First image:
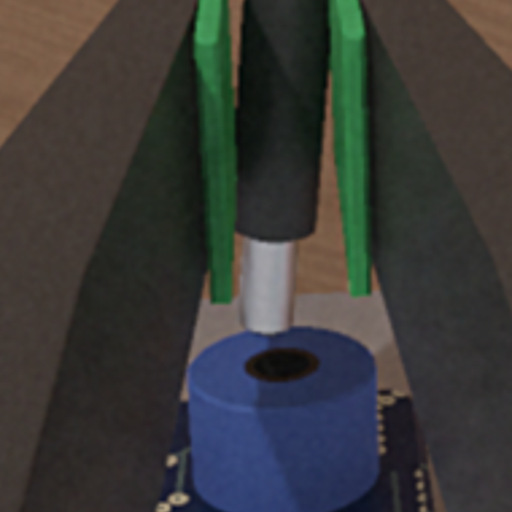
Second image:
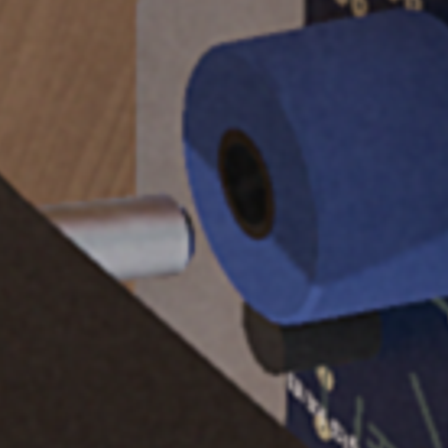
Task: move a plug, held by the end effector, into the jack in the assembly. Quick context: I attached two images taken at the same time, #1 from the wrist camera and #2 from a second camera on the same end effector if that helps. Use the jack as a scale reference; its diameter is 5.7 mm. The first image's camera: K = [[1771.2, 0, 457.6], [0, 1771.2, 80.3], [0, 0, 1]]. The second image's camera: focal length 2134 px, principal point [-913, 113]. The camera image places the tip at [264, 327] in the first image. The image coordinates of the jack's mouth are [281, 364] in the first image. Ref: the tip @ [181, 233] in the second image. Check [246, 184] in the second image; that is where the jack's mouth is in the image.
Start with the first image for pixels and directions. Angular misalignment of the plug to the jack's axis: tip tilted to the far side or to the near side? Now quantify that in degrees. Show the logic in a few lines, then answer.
Tip at [264, 327]
30 mm back along its center line: [285, 37]
If it were straight, that would be at [251, 37]
The difference has a component of 0.1 px to the near side
At about 2.95 px/mm, that's 0.1 / 2.95 = 0.0 mm
Its rear end leans asin(0.0 / 30) = 0° that way
Answer: 0°
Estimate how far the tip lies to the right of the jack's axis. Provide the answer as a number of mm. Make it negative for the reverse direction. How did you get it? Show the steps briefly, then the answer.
Tip at [264, 327], jack at [281, 364]
Gap along the axis ≈ 5.2 mm
Pushed straight in, it lands at [267, 375]
Its miss has a component of 15.1 px left
Scale that way ≈ 10.01 px/mm
Offset = 15.1 / 10.01 = 1.5 mm
Answer: -1.5
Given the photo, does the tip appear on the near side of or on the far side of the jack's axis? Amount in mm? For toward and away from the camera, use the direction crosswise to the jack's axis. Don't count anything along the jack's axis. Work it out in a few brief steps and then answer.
The first image: tip at [264, 327], jack at [281, 364]
The second image: tip at [181, 233], jack at [246, 184]
Let g be the gap along the axis, d the offset away from the first image's camera, and s the offset to the right in the first image
s ≈ -1.5 mm
In the first image it looks 3.7 mm out along the axis: 0.89 g + 0.45 d = 3.7
In the second image it looks 2.4 mm across the axis (down is positive): -0.54 d - 0.84 s = 2.4
Solving: g = 5.2 mm, d = -2.1 mm
Answer: near side, 2.1 mm
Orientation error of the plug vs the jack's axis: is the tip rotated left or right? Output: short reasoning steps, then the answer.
Tip at [264, 327]
30 mm back along its center line: [285, 37]
If it were straight, that would be at [251, 37]
The difference has a component of 34.7 px right
At about 10.69 px/mm, that's 34.7 / 10.69 = 3.2 mm
Its rear end leans asin(3.2 / 30) = 6° that way, so its tip points left
Answer: left
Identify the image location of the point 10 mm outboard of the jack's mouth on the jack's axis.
[277, 274]
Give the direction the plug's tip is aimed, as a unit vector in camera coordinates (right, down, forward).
[-0.10, 0.95, 0.29]
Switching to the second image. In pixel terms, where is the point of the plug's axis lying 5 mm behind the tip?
[105, 240]
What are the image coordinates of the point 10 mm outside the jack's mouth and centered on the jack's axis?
[93, 212]
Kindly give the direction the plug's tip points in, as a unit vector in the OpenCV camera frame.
[0.99, -0.10, -0.04]
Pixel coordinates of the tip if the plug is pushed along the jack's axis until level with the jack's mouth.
[261, 218]
